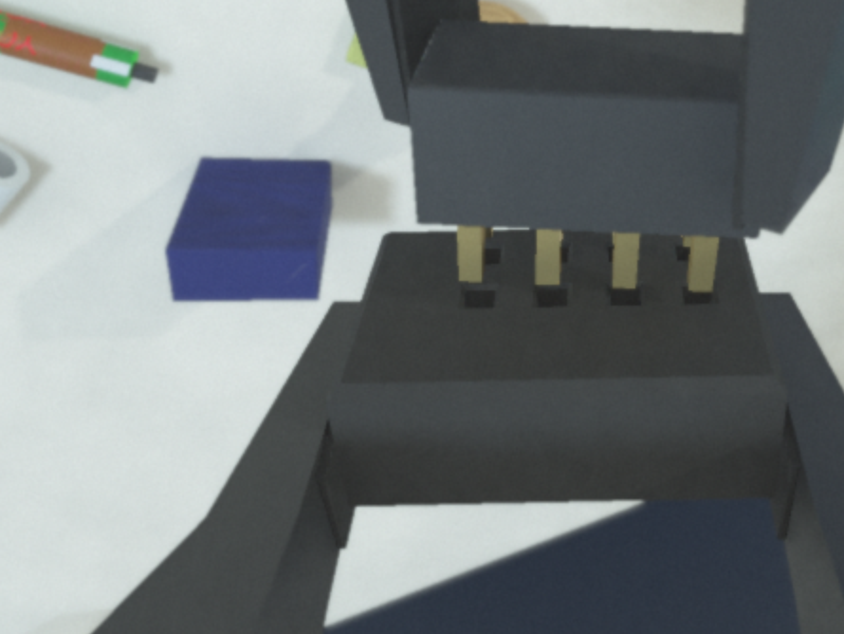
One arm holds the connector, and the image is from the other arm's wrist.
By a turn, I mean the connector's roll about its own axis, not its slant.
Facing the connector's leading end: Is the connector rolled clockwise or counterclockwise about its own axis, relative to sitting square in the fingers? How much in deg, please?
31 degrees clockwise
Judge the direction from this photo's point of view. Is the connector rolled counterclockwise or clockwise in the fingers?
Counterclockwise
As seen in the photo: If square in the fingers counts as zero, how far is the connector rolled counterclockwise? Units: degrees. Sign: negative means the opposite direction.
31
